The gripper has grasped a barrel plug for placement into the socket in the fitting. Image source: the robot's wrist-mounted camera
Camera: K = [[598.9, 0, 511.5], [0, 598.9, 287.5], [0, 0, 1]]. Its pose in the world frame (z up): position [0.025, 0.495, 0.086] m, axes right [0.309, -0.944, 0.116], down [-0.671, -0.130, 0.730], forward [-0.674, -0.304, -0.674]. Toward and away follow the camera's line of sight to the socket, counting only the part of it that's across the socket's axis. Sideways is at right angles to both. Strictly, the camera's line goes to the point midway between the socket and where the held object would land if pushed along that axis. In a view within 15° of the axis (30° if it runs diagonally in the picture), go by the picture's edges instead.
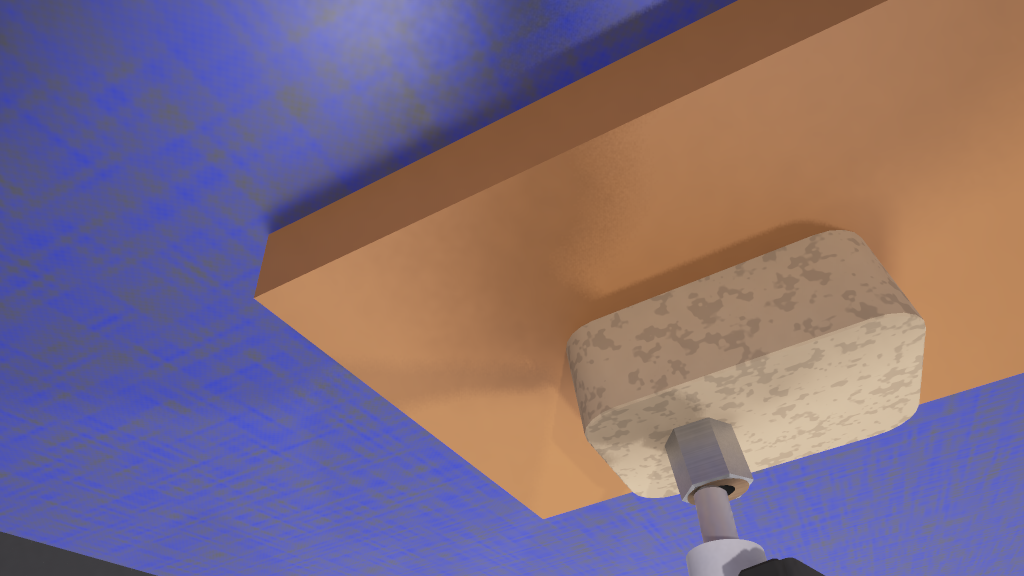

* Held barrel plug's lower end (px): (709, 490)
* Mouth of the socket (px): (718, 492)
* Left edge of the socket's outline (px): (701, 496)
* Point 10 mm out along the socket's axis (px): (739, 551)
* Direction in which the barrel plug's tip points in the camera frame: [0.03, -0.67, 0.74]
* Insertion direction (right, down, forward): [-0.12, -0.73, 0.67]
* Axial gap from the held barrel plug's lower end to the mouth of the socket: 0.5 mm
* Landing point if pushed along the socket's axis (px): (708, 488)
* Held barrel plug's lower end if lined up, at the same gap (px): (719, 495)
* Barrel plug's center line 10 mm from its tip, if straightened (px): (730, 551)
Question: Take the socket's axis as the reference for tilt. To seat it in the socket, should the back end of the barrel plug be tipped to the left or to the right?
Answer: right
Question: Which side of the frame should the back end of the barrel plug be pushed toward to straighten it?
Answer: Right
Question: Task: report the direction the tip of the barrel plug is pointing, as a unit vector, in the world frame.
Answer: [-0.04, -0.16, -0.99]
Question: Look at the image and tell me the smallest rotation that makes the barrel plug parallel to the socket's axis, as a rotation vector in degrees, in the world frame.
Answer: [9, -2, 0]
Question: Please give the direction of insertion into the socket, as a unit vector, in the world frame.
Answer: [0.00, 0.00, -1.00]
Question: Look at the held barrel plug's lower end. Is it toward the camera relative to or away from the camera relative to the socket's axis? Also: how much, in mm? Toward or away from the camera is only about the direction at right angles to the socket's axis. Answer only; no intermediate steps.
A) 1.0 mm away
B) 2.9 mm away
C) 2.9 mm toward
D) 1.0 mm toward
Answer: C
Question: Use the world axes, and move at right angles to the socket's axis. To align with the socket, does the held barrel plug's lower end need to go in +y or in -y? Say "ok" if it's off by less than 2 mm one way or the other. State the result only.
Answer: -y
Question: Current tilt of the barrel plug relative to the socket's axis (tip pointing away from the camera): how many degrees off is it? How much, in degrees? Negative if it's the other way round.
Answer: 8
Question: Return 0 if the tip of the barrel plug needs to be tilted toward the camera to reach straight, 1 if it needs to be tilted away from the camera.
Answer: 0
